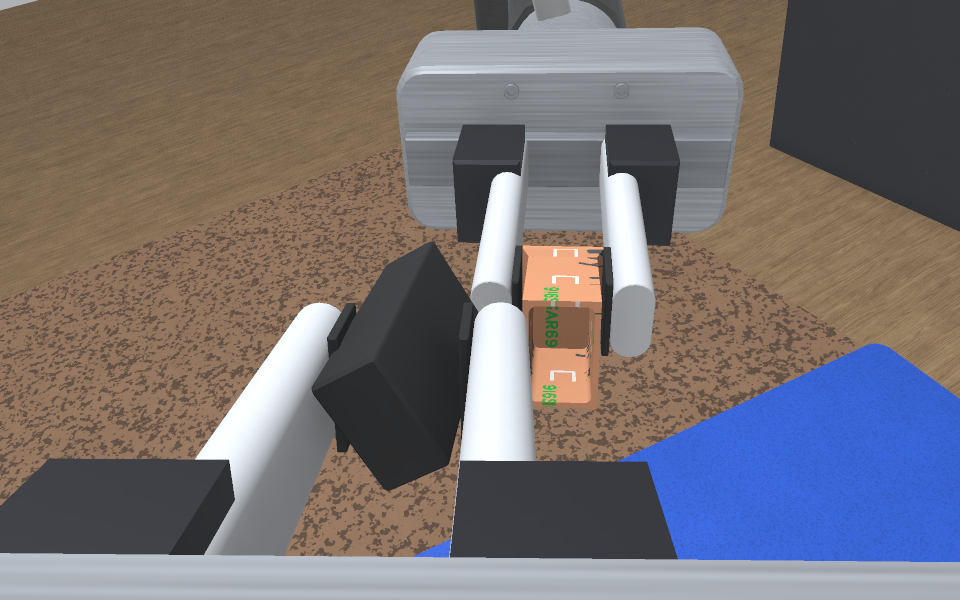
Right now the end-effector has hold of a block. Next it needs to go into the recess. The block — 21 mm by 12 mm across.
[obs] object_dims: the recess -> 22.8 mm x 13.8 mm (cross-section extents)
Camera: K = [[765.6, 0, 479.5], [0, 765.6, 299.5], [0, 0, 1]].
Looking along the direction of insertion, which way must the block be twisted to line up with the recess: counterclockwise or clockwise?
clockwise
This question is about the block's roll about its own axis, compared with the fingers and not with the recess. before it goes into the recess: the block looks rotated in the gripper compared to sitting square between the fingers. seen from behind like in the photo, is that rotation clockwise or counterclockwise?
counterclockwise
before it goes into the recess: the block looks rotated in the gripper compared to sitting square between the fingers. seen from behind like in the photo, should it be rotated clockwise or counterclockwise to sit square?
clockwise
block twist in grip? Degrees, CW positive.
-29.9°
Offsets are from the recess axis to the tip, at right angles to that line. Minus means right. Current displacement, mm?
28.4 mm
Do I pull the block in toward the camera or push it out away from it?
Push it out away from the camera, 9.4 mm.
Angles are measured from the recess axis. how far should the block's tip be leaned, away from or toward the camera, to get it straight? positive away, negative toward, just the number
+1.5°
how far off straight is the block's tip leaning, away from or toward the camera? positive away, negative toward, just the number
-1.5°
